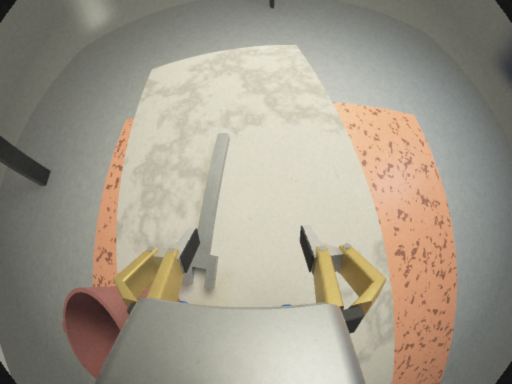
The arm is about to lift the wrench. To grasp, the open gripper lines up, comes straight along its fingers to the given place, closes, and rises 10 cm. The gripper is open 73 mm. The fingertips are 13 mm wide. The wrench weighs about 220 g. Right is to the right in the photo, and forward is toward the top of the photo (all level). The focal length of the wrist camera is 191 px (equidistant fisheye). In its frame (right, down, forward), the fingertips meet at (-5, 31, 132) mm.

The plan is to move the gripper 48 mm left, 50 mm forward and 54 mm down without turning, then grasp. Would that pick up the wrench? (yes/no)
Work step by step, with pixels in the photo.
Open fingertips: (177, 195) and (241, 193)
Their height above the table: 12 mm
Way in: clear.
The fingers overlap it by 1 mm from their tips.
Width at the pads: 15 mm
Once gripped, the pads press on it about 10° from head-on.
Weight: about 220 g
Center of mass: (209, 210)
The pads can hold that.
Answer: yes

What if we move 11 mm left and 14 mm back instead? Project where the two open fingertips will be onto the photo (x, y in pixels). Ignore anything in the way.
(184, 253) and (285, 254)

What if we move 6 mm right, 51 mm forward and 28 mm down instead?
(219, 185) and (297, 182)

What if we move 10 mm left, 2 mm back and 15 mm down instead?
(193, 239) and (283, 238)

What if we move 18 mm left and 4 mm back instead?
(176, 239) and (275, 239)

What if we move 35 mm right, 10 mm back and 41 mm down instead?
(249, 253) and (327, 248)

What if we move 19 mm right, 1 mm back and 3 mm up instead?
(222, 237) and (326, 233)

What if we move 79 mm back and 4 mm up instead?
(196, 340) and (301, 341)
